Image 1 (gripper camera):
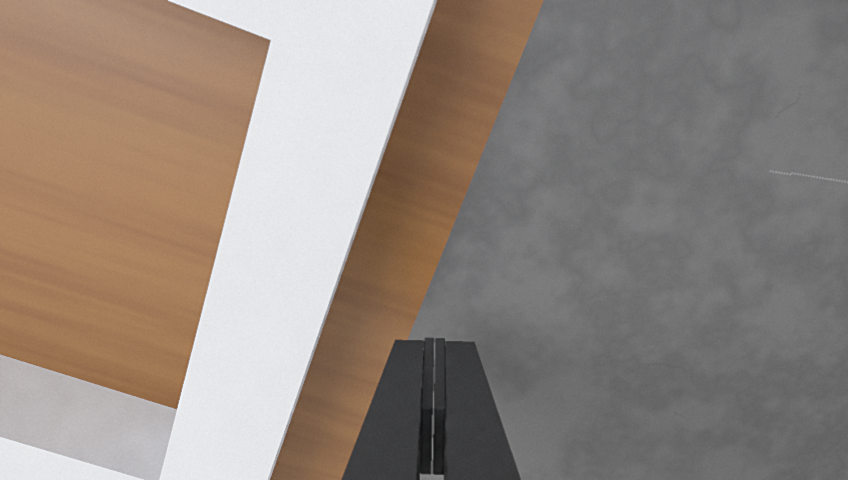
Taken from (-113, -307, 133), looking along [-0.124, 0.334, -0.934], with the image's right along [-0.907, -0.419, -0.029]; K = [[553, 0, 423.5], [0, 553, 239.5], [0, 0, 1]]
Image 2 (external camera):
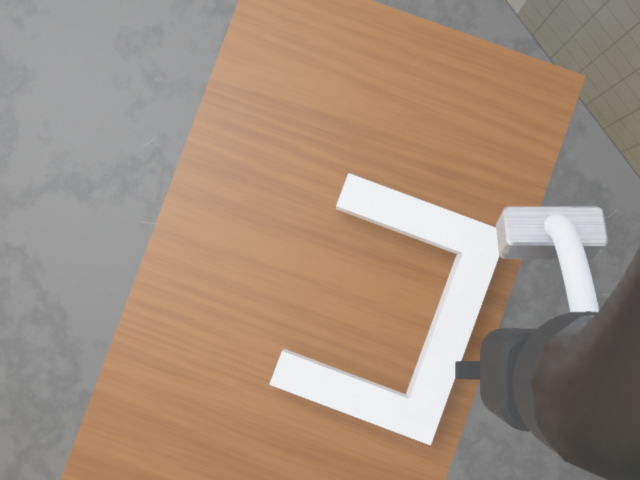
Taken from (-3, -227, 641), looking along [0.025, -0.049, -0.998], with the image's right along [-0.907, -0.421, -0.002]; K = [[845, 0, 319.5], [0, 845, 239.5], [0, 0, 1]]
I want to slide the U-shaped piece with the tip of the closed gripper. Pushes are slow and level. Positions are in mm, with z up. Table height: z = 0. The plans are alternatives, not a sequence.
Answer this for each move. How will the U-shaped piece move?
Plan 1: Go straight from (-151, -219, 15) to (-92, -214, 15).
It slides, and turns clockwise by about 10° (seen from above).
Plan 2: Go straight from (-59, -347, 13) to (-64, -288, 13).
It slides along with almost no turn.
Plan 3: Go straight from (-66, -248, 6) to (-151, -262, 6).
It slides, and turns clockwise by about 10° (seen from above).
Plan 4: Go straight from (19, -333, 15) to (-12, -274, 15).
It slides, and turns counterclockwise by about 10° (seen from above).
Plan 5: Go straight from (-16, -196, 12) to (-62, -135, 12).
It slides, and turns counterclockwise by about 25° (seen from above).
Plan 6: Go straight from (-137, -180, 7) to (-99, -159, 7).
It slides, and turns clockwise by about 15° (seen from above).
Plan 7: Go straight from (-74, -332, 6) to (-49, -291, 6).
It slides, and turns counterclockwise by about 15° (seen from above).
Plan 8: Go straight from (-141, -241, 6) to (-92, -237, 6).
It slides along with almost no turn.
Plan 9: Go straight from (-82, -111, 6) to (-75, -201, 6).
It slides along with almost no turn.
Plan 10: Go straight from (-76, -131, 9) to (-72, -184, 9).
It slides along with almost no turn.
